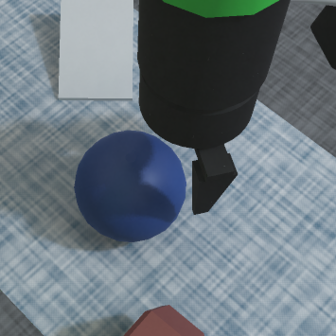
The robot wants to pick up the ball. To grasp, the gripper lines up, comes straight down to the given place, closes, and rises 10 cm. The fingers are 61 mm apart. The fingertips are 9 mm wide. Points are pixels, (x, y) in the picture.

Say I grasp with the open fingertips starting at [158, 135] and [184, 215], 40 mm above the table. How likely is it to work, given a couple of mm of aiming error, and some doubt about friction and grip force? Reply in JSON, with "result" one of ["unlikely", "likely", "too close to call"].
{"result": "too close to call"}
